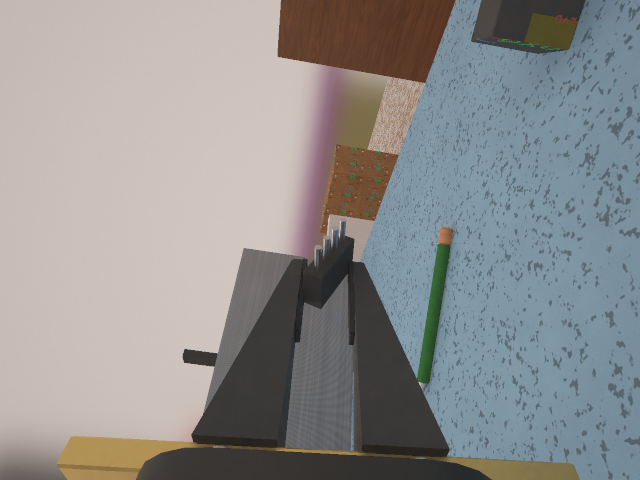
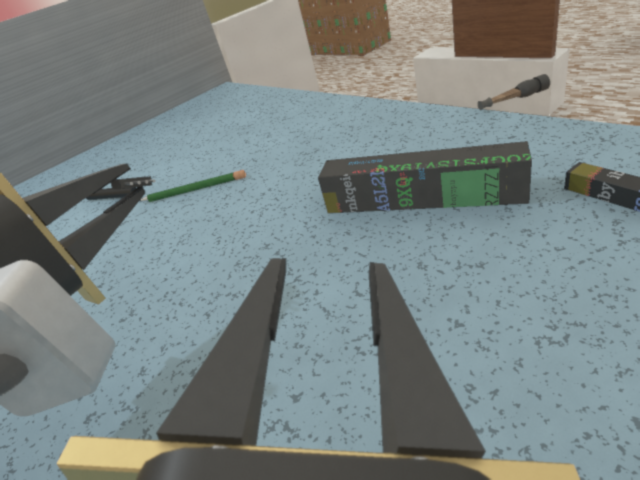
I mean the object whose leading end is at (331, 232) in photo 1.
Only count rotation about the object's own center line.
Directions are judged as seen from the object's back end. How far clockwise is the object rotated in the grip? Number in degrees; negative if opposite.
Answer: -26.1
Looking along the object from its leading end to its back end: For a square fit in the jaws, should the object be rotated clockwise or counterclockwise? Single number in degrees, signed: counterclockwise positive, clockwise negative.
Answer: 26.1
